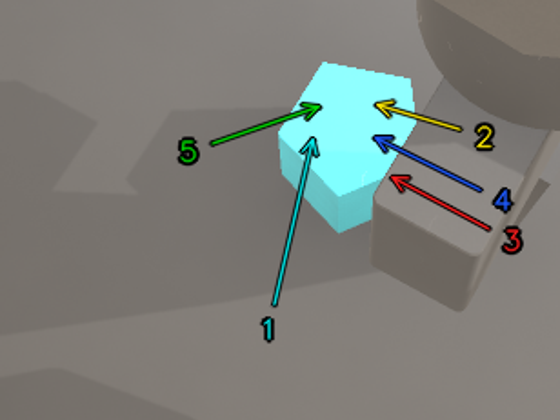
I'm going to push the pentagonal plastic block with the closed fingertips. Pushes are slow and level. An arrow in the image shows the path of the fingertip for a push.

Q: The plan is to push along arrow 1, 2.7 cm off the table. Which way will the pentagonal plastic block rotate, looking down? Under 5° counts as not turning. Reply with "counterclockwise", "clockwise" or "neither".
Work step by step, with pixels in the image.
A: The push goes from (274, 304) to (312, 139).
In the image, it goes mostly up.
The center of mass is at (353, 147). Projected to the push's height, it's at (353, 135).
The push's line passes left of the center of mass.
Pushing up, left of the center of mass, turns it clockwise.
Answer: clockwise
